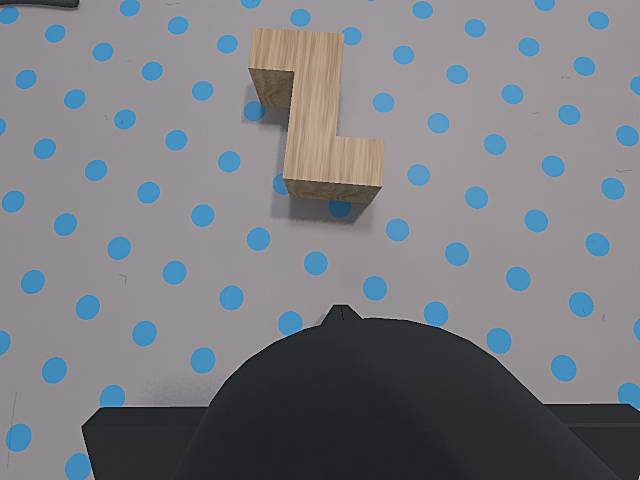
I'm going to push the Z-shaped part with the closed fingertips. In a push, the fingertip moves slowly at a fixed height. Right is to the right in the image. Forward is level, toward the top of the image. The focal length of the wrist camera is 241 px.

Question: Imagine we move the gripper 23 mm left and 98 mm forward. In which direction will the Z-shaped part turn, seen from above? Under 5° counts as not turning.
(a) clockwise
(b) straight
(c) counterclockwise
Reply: a

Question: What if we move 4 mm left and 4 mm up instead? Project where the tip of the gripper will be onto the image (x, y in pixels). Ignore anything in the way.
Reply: (332, 311)

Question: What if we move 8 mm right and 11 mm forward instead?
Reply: (354, 289)

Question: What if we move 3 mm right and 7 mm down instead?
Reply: (344, 308)

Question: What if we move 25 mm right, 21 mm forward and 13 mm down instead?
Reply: (379, 271)

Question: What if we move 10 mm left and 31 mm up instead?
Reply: (323, 322)
